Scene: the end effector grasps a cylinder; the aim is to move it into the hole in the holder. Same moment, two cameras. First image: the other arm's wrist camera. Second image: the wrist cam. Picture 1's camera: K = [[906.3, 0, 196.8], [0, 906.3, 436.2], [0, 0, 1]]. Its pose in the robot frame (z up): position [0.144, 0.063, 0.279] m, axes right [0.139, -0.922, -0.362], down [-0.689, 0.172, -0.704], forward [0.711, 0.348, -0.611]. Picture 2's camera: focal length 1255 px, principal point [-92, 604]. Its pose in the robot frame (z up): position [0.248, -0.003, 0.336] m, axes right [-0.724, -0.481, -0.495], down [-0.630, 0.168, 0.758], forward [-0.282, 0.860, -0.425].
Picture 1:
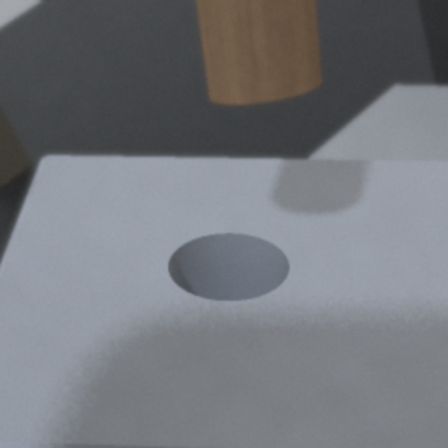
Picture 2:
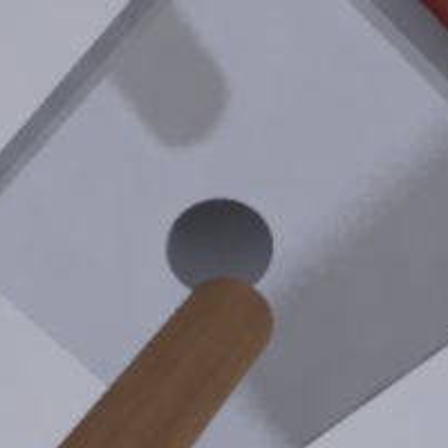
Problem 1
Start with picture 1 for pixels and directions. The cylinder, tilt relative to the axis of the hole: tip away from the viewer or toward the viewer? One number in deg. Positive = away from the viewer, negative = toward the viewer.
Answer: -11
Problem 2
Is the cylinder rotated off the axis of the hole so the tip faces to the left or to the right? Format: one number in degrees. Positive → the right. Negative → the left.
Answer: 8
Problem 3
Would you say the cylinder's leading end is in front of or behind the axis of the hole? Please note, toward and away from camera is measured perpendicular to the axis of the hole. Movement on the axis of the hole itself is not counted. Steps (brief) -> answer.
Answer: Picture 1: tip at [264, 88], hole at [228, 265]
Picture 2: tip at [228, 320], hole at [218, 248]
Let g be the gap along the axis, d the offset away from picture 1's camera, and s the offset to the right in picture 1
s ≈ 2.6 mm
In picture 1 it looks 13.0 mm out along the axis: 0.84 g + 0.55 d - 0.01 s = 13.0
In picture 2 it looks 2.5 mm across the axis (right is positive): -0.85 d + 0.52 s = 2.5
Solving: g = 16.4 mm, d = -1.4 mm
=> In front
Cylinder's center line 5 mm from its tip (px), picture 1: [257, 16]
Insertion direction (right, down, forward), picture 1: [0.01, 0.72, 0.69]
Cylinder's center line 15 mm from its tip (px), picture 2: [164, 400]
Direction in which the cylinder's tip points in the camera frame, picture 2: [0.52, -0.59, 0.62]
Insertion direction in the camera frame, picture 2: [0.29, -0.65, 0.70]
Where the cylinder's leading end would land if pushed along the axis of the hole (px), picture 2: [246, 239]
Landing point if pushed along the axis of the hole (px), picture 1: [257, 274]
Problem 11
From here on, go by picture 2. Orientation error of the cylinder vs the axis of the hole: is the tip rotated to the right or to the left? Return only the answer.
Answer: Right
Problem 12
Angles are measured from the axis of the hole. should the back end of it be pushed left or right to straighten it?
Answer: right
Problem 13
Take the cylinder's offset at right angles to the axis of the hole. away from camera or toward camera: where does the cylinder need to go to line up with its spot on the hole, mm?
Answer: away from camera, 1.5 mm
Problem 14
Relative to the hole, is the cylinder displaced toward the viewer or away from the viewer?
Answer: Toward the viewer
